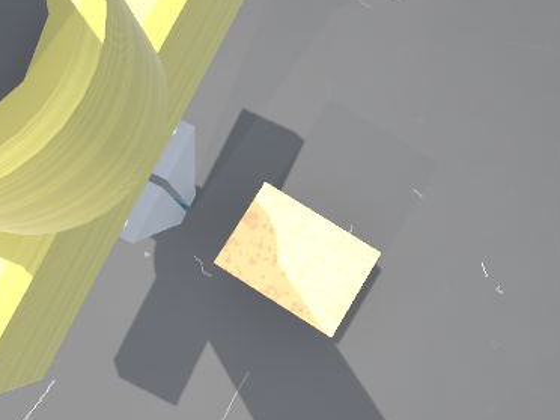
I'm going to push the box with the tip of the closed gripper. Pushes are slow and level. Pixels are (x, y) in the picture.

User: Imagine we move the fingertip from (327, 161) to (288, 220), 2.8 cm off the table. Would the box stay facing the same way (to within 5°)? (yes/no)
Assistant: no
